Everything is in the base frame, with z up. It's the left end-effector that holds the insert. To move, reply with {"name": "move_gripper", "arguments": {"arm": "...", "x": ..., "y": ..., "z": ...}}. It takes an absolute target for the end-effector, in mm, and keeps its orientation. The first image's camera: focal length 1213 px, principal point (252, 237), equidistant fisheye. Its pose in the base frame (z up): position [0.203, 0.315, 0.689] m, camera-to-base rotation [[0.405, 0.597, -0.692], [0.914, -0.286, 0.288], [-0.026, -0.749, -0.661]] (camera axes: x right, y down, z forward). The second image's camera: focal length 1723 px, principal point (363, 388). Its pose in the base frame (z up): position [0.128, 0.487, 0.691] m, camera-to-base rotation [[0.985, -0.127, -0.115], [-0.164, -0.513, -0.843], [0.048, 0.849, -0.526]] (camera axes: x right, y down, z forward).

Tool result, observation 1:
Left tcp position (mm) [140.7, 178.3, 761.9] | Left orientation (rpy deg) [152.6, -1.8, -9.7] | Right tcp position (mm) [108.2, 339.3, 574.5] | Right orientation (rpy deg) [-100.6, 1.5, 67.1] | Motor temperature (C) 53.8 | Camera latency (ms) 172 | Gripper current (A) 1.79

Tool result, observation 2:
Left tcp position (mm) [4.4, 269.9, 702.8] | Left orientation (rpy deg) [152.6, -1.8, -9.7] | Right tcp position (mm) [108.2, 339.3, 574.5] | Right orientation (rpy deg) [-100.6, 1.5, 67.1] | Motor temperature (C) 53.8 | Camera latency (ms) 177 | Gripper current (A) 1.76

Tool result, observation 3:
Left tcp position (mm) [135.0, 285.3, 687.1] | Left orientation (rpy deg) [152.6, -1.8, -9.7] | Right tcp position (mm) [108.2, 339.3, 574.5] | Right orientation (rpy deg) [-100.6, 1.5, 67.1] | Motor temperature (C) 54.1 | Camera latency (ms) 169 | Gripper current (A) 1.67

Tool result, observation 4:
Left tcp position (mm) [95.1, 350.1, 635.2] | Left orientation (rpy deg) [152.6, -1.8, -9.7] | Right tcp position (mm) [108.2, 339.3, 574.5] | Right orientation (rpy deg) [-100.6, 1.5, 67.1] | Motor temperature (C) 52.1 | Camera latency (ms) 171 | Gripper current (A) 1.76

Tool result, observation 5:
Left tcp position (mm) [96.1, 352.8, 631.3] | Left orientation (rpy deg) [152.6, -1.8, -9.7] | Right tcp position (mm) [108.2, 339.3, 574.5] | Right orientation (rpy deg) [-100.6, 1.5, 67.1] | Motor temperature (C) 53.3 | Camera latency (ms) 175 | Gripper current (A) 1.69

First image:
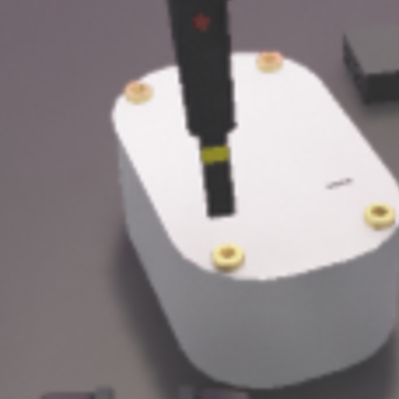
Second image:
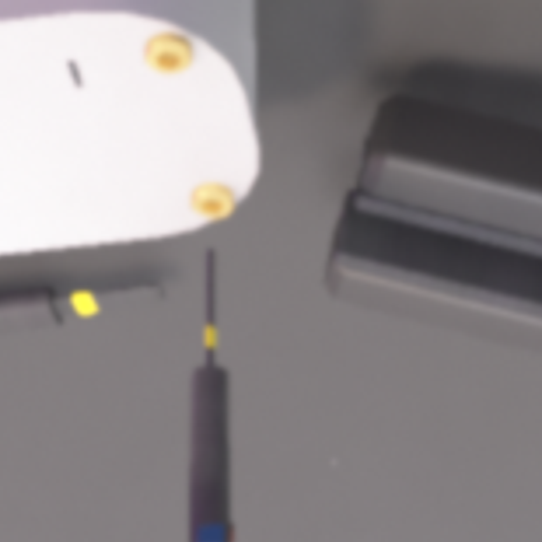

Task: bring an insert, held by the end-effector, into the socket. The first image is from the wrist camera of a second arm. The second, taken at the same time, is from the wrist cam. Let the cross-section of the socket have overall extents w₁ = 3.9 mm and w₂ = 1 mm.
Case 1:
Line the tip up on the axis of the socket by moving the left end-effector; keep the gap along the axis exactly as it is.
{"name": "move_gripper", "arguments": {"arm": "left", "x": 88.6, "y": 372.9, "z": 631.3}}
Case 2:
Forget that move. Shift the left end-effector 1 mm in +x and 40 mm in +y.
{"name": "move_gripper", "arguments": {"arm": "left", "x": 97.1, "y": 392.8, "z": 631.3}}
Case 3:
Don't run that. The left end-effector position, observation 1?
[140.7, 178.3, 761.9]
